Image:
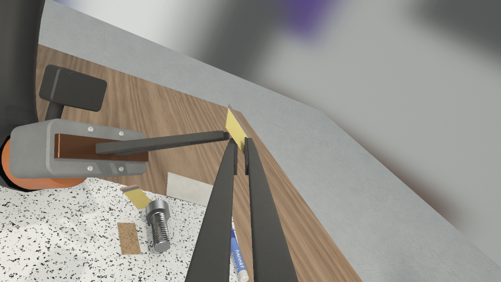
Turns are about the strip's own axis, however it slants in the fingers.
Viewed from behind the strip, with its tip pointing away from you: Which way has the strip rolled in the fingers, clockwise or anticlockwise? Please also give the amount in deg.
anticlockwise, 32°
